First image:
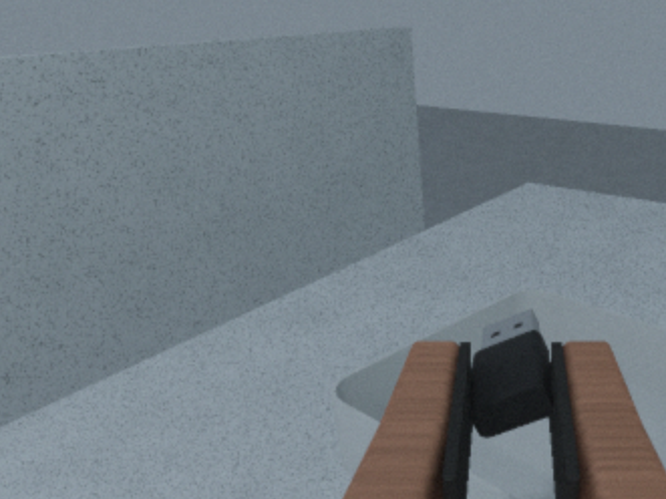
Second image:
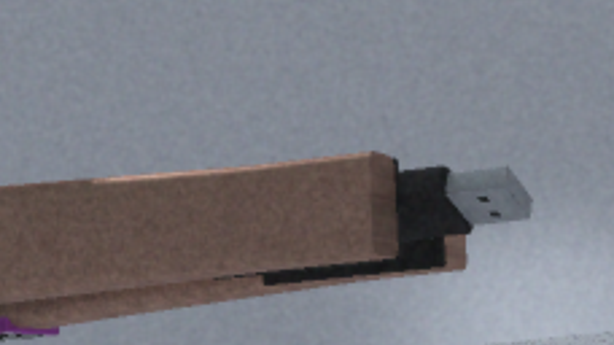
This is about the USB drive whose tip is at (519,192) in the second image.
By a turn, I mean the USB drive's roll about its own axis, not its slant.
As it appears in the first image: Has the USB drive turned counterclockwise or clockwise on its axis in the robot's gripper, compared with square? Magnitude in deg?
counterclockwise, 23.9°

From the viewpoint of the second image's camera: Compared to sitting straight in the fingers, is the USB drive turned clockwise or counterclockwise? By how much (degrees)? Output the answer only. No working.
clockwise, 23.9°

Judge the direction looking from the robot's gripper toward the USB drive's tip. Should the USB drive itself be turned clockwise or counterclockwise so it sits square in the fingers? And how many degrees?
clockwise, 23.9°

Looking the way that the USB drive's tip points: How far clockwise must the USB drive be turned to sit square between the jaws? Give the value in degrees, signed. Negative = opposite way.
+23.9

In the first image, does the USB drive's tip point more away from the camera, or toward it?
away

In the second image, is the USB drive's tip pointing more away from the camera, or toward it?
toward
